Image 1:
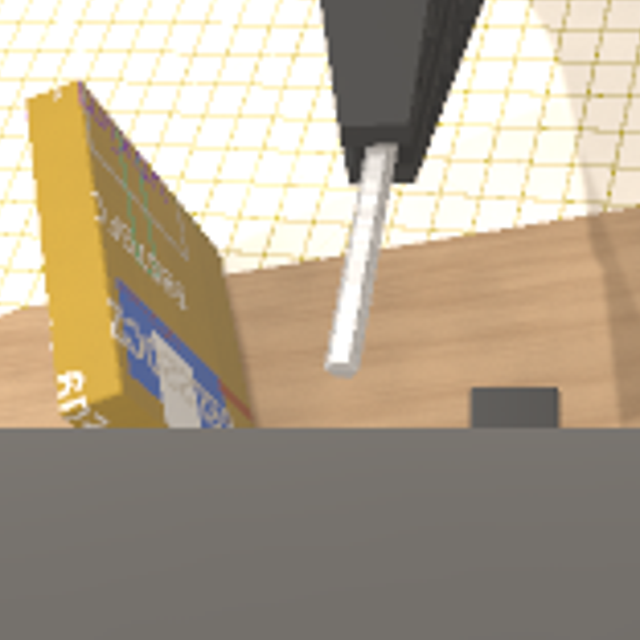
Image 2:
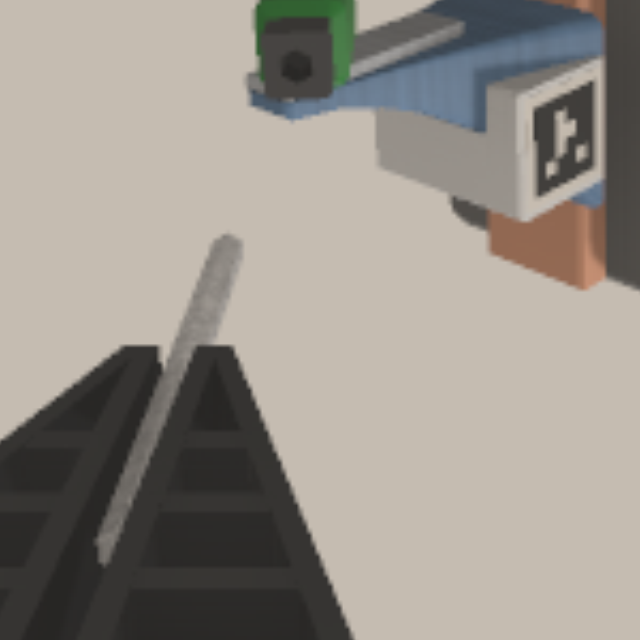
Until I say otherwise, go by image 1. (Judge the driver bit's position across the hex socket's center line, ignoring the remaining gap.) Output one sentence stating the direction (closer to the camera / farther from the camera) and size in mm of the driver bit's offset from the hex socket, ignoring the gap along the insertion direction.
The driver bit is 8 mm farther from the camera.
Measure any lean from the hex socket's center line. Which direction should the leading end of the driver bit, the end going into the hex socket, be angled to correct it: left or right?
right
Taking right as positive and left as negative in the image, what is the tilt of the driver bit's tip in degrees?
-5°
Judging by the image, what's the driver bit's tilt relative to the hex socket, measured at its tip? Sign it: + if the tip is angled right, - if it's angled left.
-5°
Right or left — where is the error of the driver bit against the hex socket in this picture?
Left
